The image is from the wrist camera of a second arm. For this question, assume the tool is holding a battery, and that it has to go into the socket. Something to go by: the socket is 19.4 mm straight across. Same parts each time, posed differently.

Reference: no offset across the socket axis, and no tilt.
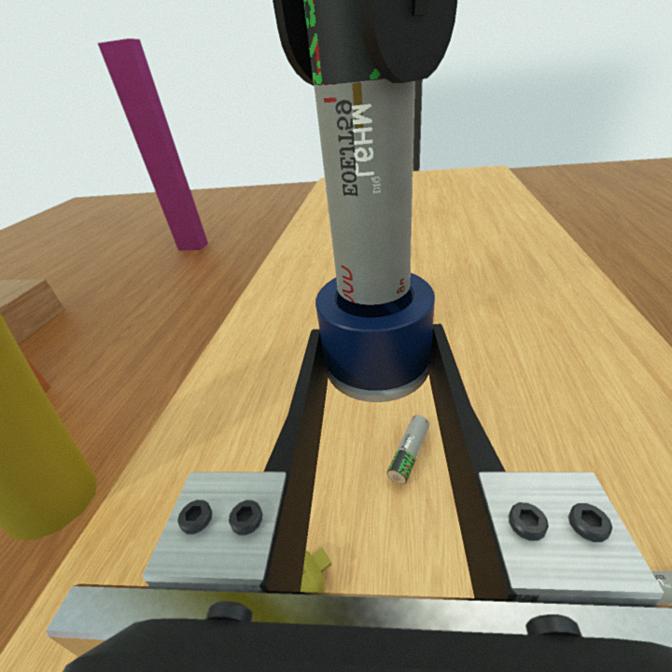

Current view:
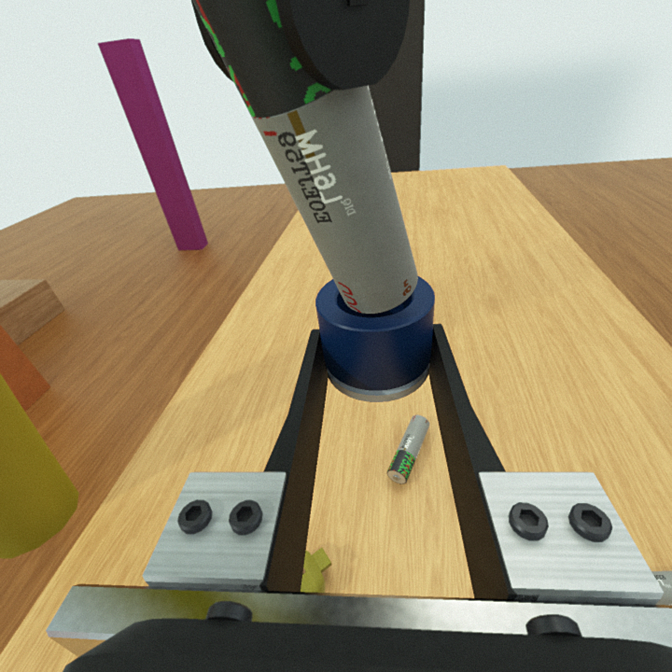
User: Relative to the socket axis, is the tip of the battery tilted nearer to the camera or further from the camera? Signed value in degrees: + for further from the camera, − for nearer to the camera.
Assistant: 13
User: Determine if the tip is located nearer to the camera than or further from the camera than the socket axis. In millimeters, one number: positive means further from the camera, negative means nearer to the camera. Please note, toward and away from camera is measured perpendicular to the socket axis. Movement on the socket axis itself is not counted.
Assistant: -5
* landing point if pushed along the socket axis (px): [380, 304]
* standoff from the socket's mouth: 6 mm
